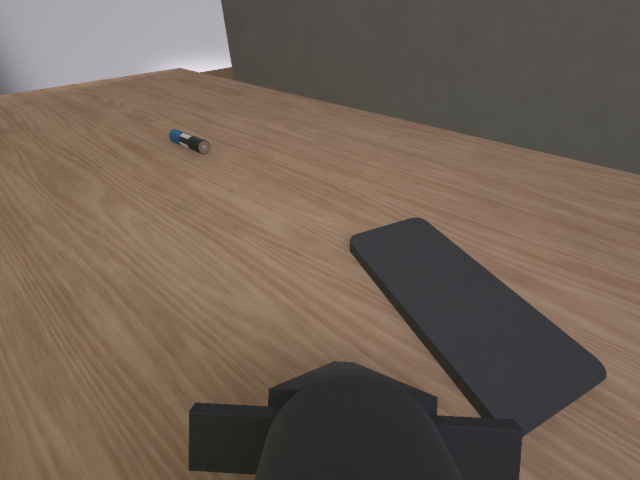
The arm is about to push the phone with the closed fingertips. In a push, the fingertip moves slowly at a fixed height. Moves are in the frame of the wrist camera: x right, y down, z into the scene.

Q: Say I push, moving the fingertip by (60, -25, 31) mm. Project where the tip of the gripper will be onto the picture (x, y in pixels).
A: (433, 307)

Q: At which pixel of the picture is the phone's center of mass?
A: (449, 294)

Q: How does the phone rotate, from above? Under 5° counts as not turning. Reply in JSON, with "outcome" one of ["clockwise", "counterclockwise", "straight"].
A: {"outcome": "straight"}
